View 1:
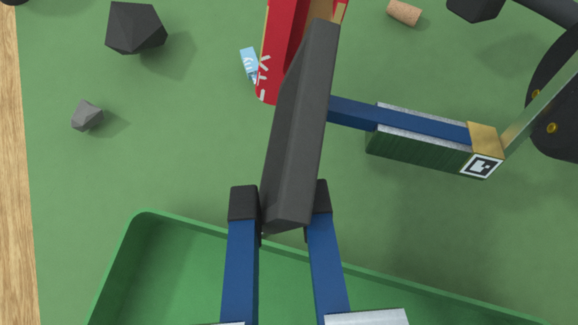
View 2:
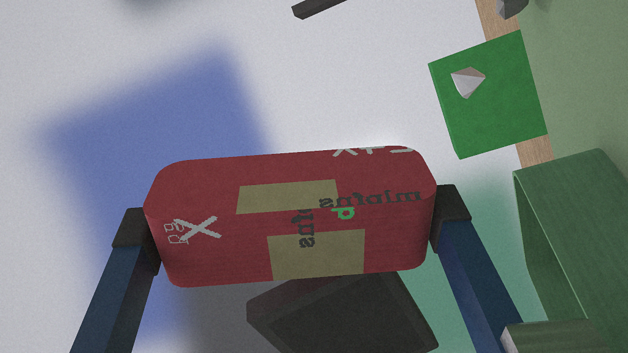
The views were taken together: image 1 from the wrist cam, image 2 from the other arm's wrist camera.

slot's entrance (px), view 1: (312, 19)
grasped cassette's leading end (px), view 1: (305, 61)
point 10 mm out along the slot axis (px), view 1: (312, 33)
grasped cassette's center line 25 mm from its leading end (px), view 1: (294, 120)
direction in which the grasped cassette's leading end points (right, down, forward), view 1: [0.17, -0.95, 0.27]
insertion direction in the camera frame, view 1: [0.07, -0.76, 0.65]
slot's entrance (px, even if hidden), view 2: (278, 255)
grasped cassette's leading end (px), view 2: (311, 280)
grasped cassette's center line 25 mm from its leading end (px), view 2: (341, 316)
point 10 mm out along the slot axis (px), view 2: (281, 275)
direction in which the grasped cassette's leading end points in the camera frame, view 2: [-0.45, -0.70, -0.55]
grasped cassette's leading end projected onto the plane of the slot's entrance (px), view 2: (309, 252)
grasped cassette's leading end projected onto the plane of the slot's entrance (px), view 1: (306, 42)
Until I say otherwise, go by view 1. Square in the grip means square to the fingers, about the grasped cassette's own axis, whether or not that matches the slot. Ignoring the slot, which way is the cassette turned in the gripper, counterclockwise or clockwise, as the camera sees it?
It's turned clockwise in the gripper.
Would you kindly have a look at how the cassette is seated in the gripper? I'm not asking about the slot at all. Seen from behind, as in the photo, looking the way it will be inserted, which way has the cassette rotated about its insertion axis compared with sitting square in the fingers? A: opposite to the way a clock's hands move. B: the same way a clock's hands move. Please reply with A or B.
B
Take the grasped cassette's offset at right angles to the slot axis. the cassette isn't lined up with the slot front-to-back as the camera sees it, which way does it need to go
forward, toward the camera
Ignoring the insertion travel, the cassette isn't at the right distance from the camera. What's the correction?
Bring it closer to the camera.
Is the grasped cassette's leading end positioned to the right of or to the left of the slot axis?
left
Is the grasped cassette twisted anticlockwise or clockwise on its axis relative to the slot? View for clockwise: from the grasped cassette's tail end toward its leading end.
clockwise
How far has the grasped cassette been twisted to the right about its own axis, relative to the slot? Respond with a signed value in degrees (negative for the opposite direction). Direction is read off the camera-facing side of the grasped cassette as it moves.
6
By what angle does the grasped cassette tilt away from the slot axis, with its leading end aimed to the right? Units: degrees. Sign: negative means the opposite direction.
6
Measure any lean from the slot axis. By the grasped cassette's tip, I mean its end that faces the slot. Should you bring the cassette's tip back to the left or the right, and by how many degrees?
The left, 6°
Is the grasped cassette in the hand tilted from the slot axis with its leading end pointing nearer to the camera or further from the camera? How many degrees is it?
24 deg nearer
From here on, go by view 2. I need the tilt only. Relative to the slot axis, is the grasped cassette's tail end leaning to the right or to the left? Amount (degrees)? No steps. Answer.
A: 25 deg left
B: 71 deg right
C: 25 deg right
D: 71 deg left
C
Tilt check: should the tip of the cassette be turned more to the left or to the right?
right
